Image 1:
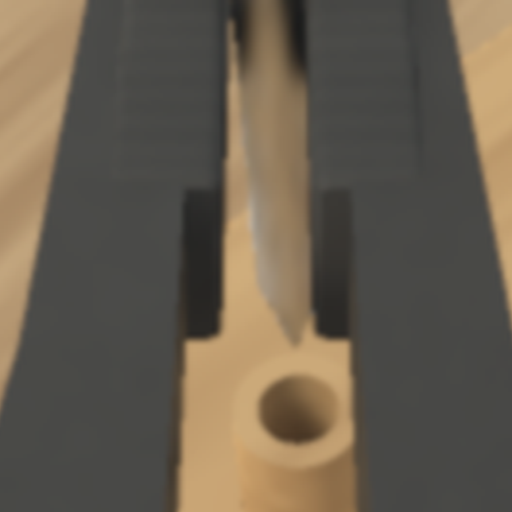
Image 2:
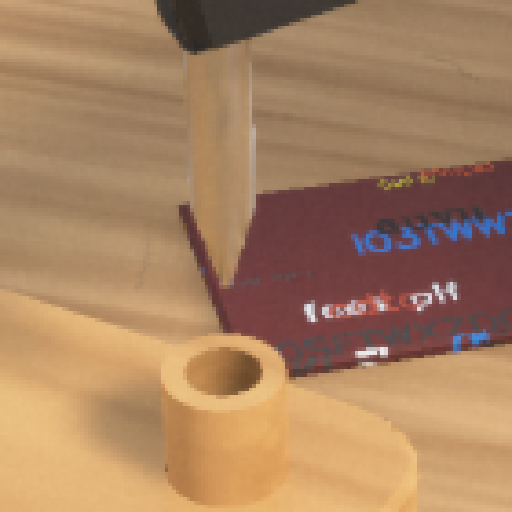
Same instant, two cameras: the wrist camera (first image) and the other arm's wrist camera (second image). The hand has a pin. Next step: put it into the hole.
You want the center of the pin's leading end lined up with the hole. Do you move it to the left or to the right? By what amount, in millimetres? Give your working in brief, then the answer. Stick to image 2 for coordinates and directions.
Leading end at [226, 284], hole at [223, 371]
Gap along the axis ≈ 8.0 mm
Pushed straight in, it lands at [229, 368]
Its miss has a component of 6.2 px to the right
Scale that way ≈ 12.98 px/mm
Offset = 6.2 / 12.98 = 0.5 mm
Final answer: 0.5 mm left

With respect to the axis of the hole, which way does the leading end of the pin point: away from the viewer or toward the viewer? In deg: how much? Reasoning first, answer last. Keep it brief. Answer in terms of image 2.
Leading end at [226, 284]
10 mm back along its center line: [221, 172]
If it were straight, that would be at [221, 172]
The difference has a component of 0.0 px toward the viewer
At about 7.59 px/mm, that's 0.0 / 7.59 = 0.0 mm
Its top leans asin(0.0 / 10) = 0° that way
Final answer: 0°
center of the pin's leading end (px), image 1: [295, 343]
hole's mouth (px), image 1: [298, 409]
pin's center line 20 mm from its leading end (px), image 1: [279, 146]
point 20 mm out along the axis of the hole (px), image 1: [283, 222]
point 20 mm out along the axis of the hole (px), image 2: [214, 152]
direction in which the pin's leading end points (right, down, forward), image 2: [-0.04, 0.76, 0.65]
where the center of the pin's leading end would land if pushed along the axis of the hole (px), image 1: [301, 415]

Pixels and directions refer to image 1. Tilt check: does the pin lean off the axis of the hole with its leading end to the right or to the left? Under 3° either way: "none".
none
